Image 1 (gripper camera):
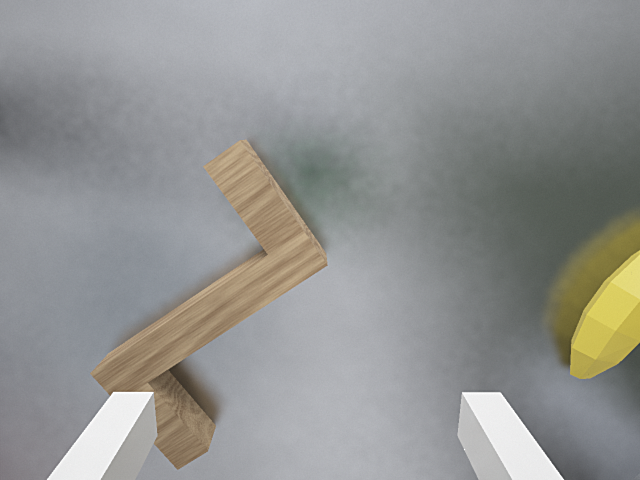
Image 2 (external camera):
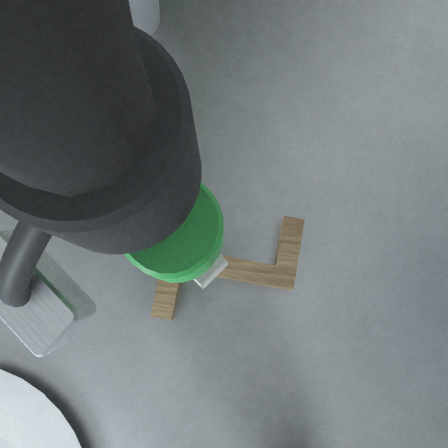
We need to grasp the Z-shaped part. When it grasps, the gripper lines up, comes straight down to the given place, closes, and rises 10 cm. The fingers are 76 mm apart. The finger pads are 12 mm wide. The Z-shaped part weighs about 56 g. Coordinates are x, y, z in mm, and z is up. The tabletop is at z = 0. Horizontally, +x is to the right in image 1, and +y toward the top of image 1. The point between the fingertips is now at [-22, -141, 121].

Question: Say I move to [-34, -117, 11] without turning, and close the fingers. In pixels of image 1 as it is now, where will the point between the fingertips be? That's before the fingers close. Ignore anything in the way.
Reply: [285, 227]

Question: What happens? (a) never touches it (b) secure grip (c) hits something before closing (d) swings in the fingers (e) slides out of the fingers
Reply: b
